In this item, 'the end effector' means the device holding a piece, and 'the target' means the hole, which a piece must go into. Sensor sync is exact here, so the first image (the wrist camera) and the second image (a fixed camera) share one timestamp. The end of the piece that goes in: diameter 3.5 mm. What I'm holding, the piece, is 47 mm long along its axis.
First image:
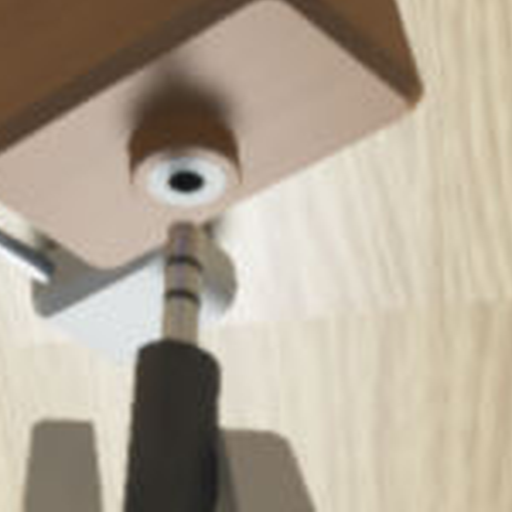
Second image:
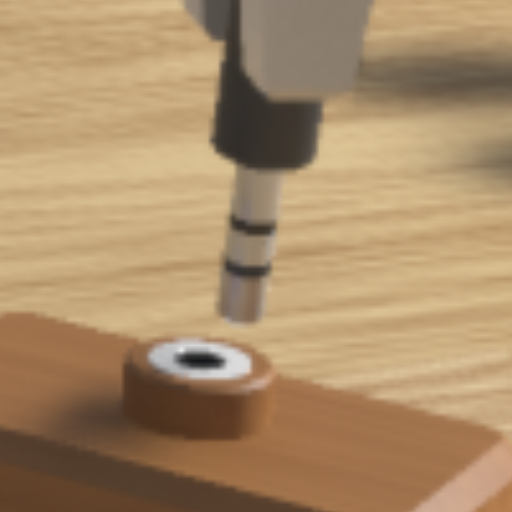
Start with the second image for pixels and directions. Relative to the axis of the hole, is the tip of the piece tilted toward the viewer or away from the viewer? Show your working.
Tip at (239, 317)
10 mm back along its center line: (256, 196)
If it were straight, that would be at (249, 187)
The difference has a component of 6.2 px toward the viewer
At about 4.65 px/mm, that's 6.2 / 4.65 = 1.3 mm
Its tail end leans asin(1.3 / 10) = 7° that way, so its tip points away from the viewer
So: Away
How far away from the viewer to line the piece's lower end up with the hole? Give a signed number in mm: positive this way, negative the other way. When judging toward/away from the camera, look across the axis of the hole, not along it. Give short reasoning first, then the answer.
The second image: tip at (239, 317), hole at (200, 360)
The first image: tip at (186, 227), hole at (186, 181)
Let g be the gap along the axis, d the offset away from the second image's camera, and s the offset to the right in the second image
s ≈ 2.6 mm
In the second image it looks 3.3 mm out along the axis: 0.93 g + 0.36 d = 3.3
In the first image it looks -0.5 mm across the axis (right is positive): 0.87 d - 0.5 s = -0.5
Solving: g = 3.2 mm, d = 0.9 mm
So: -0.9
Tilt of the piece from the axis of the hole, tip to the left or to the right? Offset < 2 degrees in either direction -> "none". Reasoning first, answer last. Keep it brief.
Tip at (239, 317)
10 mm back along its center line: (256, 196)
If it were straight, that would be at (249, 187)
The difference has a component of 7.8 px to the right
At about 13.95 px/mm, that's 7.8 / 13.95 = 0.6 mm
Its tail end leans asin(0.6 / 10) = 3° that way, so its tip points to the left
So: Left
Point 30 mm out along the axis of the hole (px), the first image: (222, 502)
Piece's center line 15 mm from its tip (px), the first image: (177, 374)
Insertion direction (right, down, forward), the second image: [-0.05, 0.97, 0.24]
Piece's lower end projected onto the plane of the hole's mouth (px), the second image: (235, 359)
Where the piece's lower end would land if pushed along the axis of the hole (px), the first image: (182, 198)
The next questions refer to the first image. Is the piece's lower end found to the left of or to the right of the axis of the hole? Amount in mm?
0.5 mm left
